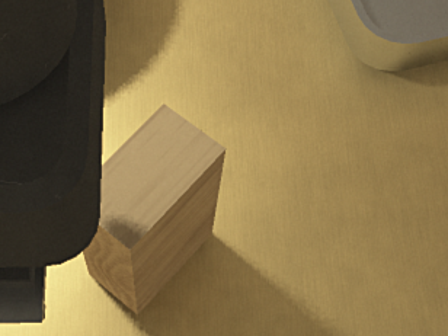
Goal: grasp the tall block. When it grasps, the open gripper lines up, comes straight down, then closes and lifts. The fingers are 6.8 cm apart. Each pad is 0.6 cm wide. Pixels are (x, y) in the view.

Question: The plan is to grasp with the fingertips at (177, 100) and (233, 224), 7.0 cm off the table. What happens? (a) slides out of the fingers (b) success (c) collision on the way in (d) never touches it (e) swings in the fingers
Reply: a
